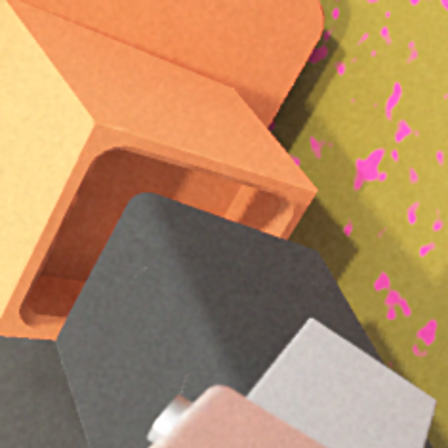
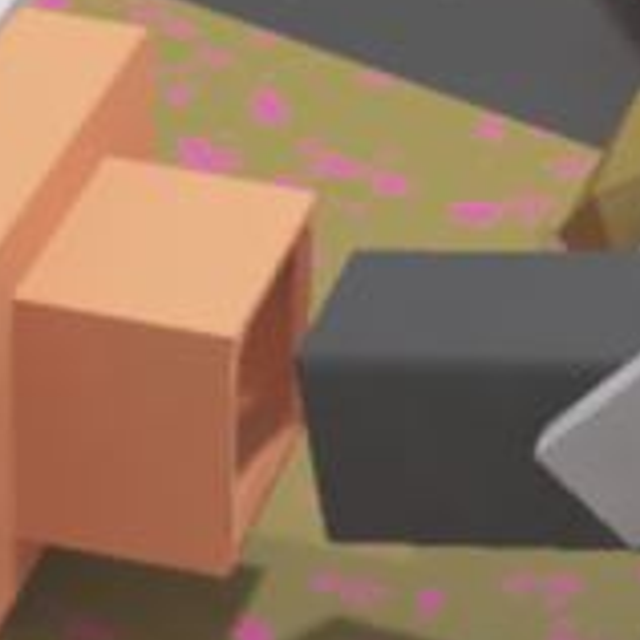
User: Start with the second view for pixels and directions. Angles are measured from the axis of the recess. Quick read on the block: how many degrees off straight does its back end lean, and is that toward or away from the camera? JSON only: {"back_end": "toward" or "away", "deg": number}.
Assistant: {"back_end": "toward", "deg": 7}

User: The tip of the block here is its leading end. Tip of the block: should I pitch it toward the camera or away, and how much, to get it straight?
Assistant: Toward, 7°

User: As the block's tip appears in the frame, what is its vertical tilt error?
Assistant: Tip tilted down
